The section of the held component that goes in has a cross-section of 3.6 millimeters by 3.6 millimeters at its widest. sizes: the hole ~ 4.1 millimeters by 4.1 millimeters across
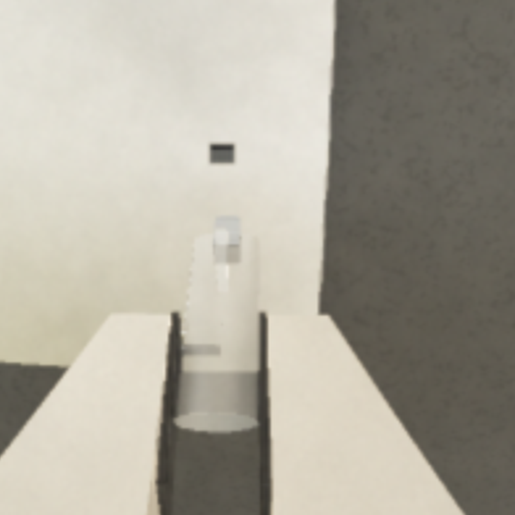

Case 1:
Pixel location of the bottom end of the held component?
(228, 219)
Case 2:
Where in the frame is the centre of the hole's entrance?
(222, 154)
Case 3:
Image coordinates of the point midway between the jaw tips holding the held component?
(220, 333)
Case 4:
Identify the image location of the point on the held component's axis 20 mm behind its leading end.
(223, 308)
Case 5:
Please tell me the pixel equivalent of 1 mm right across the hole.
6.3
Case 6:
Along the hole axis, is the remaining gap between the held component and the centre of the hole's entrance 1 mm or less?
No
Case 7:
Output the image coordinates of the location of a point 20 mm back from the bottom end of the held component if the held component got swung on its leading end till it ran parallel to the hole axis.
(226, 313)
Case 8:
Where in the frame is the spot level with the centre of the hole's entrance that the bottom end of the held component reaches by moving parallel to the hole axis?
(230, 157)
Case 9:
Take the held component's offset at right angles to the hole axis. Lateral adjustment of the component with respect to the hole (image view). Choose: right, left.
Left
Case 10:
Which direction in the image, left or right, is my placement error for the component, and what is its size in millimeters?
Right, 1.4 mm
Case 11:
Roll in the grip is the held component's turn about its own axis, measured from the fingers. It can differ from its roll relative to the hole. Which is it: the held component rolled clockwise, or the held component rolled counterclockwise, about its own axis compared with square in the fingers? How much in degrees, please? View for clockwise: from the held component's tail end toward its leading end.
Unclear from this view: somewhere between 9 degrees clockwise and 24 degrees counterclockwise. I'd look again from closer, or from another side.
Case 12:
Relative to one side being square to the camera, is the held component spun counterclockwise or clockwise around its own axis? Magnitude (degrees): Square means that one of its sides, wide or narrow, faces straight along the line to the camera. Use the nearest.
Can't tell exactly from this view: probably between 4 degrees clockwise and 29 degrees counterclockwise. I'd look again from closer, or from another side.
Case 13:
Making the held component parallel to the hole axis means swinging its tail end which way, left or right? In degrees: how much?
1 degree right
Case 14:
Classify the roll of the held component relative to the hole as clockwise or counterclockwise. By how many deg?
Can't tell exactly from this view: somewhere between 14 degrees clockwise and 19 degrees counterclockwise. A closer look or another angle would help.
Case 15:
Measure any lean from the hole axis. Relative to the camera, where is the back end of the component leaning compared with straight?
Toward the camera
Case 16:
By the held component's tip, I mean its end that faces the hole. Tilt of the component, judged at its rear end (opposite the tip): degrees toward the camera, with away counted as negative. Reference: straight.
3°
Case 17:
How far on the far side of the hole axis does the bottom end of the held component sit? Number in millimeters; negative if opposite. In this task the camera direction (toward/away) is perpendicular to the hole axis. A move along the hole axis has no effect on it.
0.6
